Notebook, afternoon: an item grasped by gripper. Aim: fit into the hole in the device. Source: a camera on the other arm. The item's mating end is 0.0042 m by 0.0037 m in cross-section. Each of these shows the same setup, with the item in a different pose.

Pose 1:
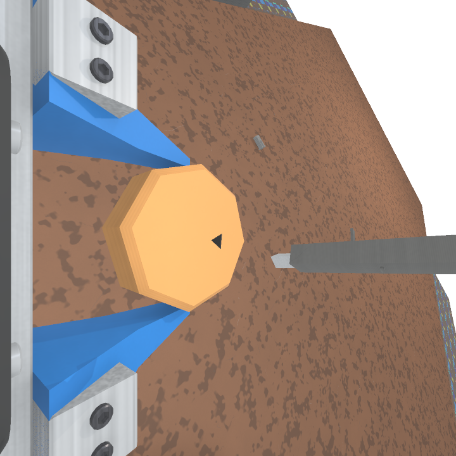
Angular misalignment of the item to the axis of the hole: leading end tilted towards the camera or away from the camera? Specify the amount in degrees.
5 degrees towards
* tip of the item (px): (274, 259)

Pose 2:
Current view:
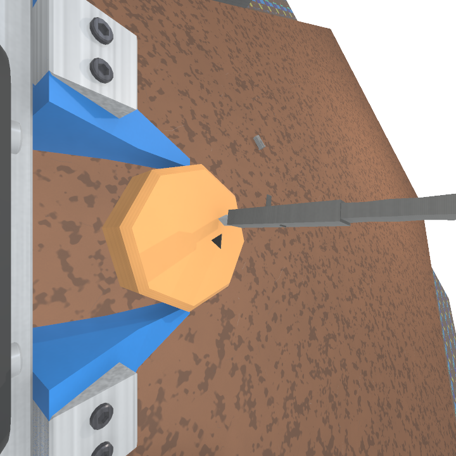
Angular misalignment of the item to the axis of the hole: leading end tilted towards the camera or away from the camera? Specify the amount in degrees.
0 degrees
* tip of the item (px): (222, 219)

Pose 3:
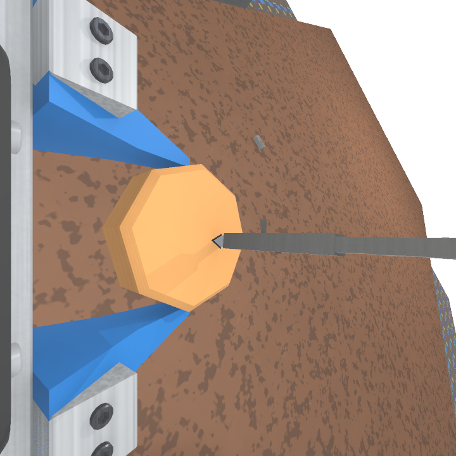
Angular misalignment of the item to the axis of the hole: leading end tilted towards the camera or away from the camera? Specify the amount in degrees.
0 degrees
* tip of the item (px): (218, 240)

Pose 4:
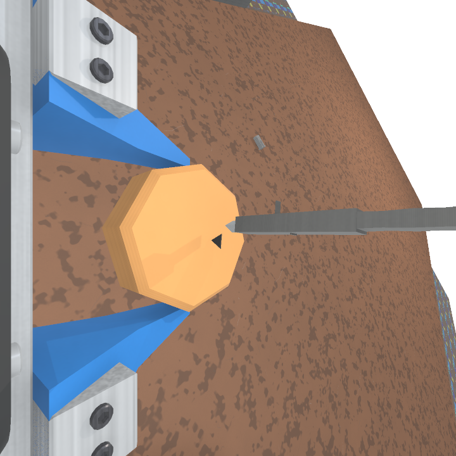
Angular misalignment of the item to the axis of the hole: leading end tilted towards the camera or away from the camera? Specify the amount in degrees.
2 degrees away
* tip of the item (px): (229, 226)

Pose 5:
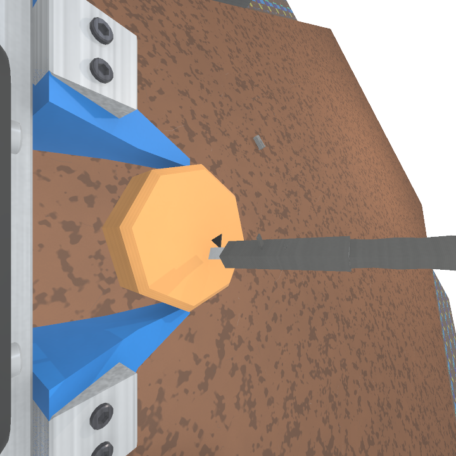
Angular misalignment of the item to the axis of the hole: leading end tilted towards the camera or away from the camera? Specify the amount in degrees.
11 degrees towards
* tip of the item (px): (211, 254)

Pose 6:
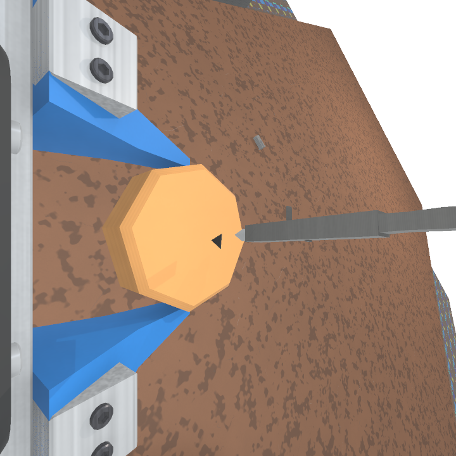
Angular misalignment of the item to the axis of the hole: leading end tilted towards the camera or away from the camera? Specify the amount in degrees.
4 degrees away
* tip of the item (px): (239, 235)

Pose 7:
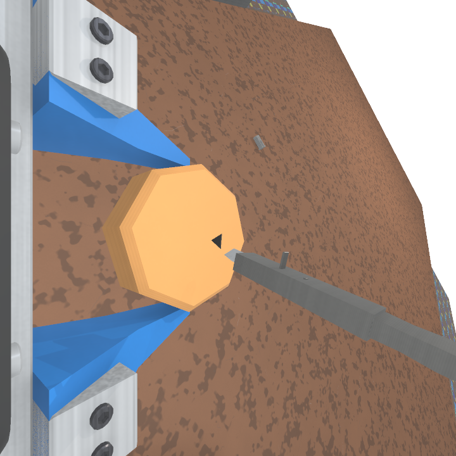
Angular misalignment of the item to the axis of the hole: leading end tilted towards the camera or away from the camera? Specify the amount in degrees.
3 degrees away
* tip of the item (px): (229, 254)

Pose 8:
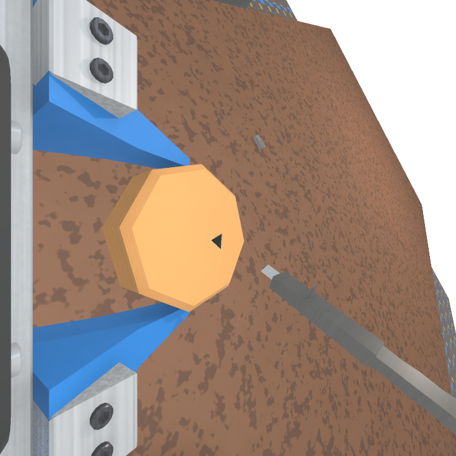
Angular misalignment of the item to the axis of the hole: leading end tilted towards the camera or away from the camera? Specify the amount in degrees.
5 degrees towards
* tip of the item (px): (264, 269)
